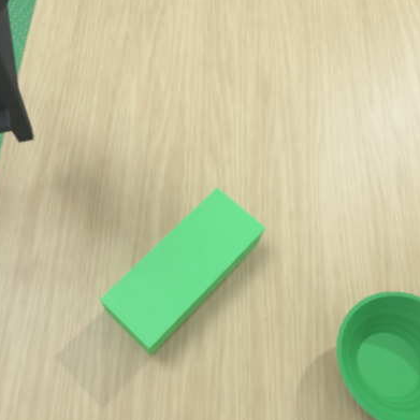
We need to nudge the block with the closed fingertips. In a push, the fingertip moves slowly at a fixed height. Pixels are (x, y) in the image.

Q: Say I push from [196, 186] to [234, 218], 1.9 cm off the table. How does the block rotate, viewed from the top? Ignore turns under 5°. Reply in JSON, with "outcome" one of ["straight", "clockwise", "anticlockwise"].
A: {"outcome": "clockwise"}
